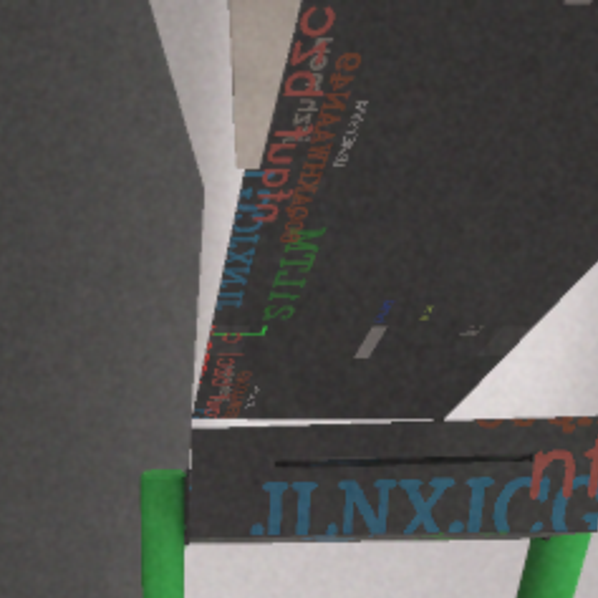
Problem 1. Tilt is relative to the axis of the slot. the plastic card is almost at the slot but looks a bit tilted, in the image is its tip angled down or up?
its tip is angled down.

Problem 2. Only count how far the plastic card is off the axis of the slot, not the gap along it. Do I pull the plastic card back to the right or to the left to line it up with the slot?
right

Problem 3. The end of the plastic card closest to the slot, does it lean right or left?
It leans left.

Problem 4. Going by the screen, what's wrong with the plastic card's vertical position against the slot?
It's high
